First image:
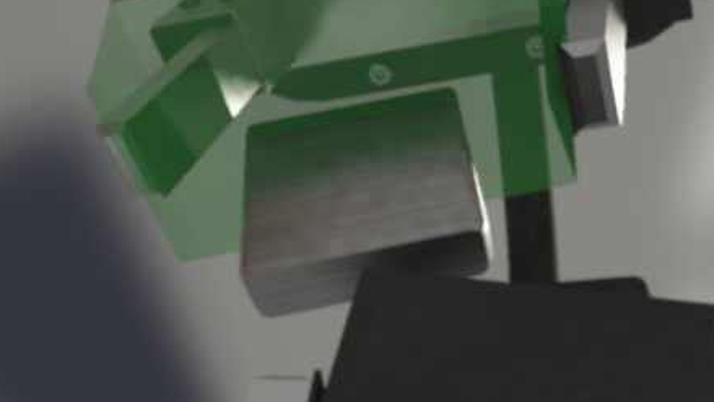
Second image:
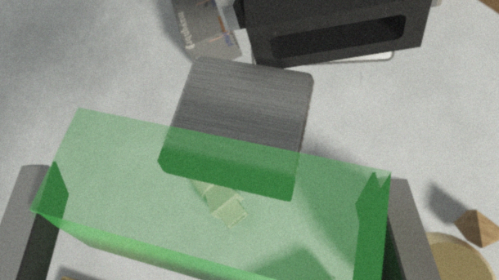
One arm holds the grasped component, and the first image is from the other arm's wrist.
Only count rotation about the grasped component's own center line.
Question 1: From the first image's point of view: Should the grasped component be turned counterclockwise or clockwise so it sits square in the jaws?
counterclockwise
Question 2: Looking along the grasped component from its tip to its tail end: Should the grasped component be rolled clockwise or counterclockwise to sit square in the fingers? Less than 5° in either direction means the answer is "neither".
counterclockwise
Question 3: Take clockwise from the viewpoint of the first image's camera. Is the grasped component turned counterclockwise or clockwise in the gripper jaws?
clockwise
